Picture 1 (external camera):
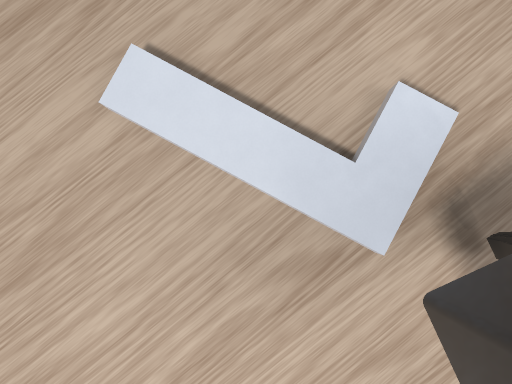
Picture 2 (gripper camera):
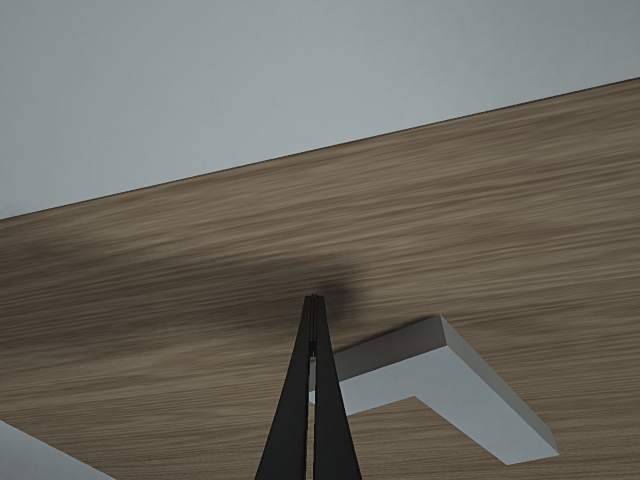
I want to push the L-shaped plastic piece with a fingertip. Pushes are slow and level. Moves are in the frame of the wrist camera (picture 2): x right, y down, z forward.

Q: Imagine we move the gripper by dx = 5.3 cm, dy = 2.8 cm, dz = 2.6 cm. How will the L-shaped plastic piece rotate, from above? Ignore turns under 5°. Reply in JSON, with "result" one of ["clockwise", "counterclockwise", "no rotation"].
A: {"result": "clockwise"}

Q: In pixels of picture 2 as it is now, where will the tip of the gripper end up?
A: [445, 361]

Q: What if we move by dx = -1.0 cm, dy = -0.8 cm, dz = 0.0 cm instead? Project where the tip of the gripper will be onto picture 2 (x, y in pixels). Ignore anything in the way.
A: [286, 280]

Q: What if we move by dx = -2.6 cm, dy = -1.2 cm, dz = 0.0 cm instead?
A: [239, 268]

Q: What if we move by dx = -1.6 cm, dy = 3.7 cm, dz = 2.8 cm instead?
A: [277, 381]
